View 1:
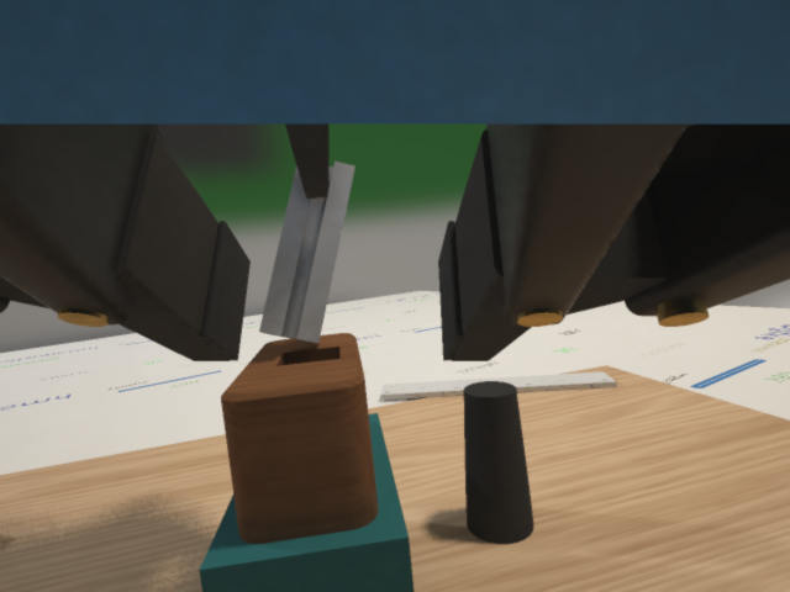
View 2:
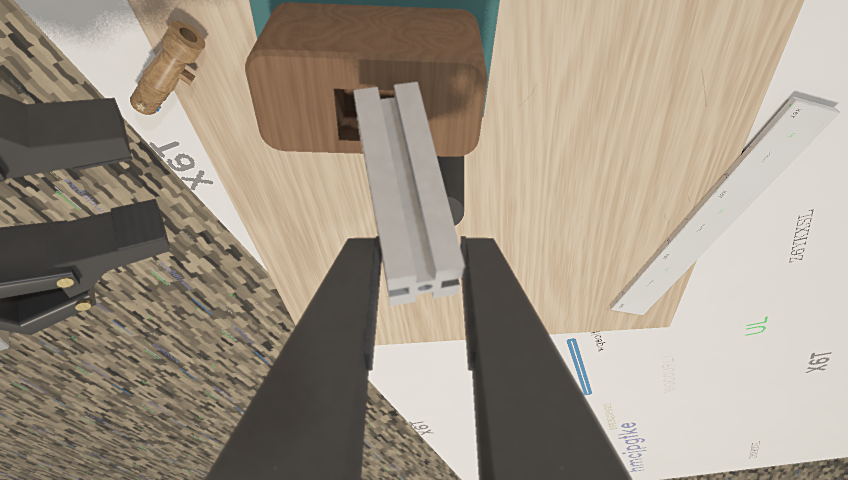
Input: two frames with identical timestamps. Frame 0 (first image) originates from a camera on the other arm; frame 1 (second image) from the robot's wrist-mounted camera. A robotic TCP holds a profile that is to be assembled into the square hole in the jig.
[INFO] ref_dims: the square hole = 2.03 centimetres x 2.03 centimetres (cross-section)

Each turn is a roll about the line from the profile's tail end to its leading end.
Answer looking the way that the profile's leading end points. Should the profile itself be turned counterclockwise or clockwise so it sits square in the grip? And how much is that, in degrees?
2° counterclockwise
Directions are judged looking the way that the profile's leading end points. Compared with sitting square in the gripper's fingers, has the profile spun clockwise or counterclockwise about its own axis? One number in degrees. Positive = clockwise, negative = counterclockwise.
2
